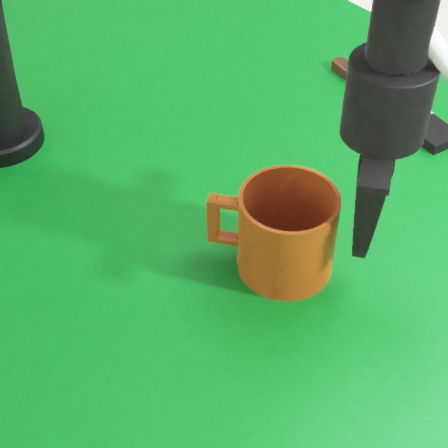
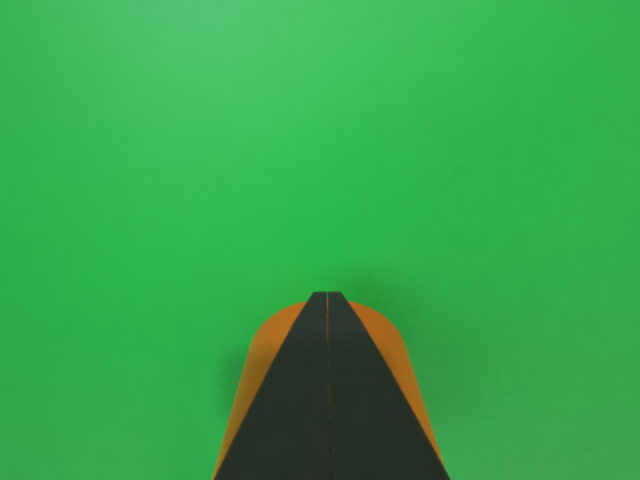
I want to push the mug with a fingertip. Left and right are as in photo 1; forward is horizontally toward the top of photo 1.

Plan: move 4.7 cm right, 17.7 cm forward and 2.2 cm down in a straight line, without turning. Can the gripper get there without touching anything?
Yes.
